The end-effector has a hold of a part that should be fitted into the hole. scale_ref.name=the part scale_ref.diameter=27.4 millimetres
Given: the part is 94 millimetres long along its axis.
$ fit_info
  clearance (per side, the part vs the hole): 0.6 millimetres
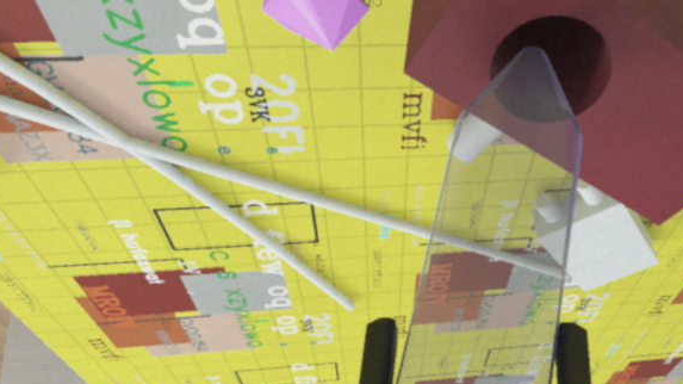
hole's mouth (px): [550, 73]
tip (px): [532, 58]
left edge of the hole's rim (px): [489, 79]
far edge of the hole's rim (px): [551, 122]
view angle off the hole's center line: 35.7°
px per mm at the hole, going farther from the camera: 3.7

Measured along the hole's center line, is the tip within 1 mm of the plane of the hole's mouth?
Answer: yes
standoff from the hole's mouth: 0.8 mm
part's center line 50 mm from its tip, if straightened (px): [538, 221]
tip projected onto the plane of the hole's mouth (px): [532, 56]
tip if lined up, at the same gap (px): [550, 75]

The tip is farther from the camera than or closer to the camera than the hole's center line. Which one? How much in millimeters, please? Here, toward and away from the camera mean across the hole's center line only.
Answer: closer, 4.8 mm

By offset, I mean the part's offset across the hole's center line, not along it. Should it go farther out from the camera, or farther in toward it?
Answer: Farther out from the camera, 4.8 mm.

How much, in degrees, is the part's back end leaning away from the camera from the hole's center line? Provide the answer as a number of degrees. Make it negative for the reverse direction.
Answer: +5.8

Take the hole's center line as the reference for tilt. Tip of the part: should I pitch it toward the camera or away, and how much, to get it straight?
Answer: Away, 5.8°

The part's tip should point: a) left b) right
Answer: a

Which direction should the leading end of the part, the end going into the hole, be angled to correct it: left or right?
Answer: left
